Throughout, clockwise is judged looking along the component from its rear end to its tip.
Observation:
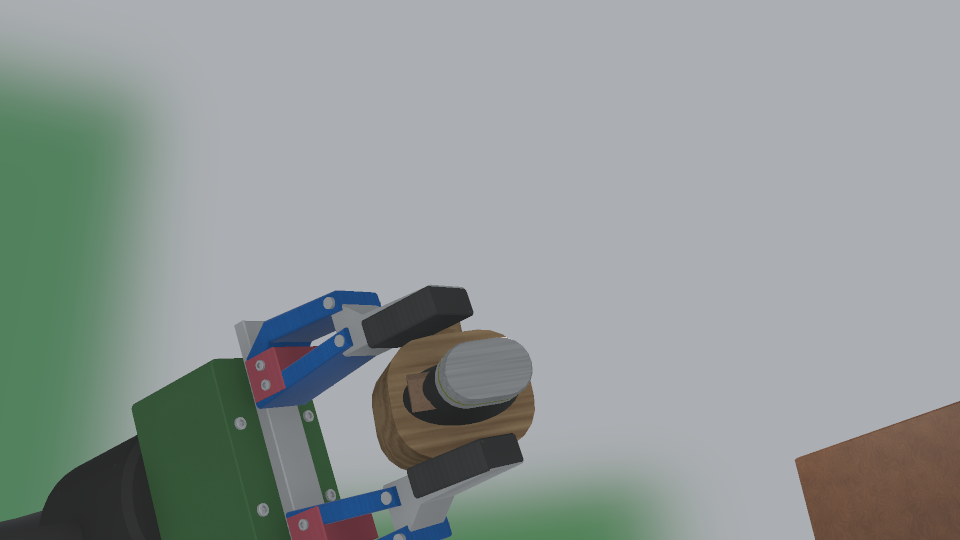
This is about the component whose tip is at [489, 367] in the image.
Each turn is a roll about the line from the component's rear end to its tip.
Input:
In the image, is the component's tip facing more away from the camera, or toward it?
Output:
toward
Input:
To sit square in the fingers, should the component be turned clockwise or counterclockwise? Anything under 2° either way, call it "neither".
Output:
clockwise
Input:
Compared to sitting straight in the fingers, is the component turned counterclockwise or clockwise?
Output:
counterclockwise
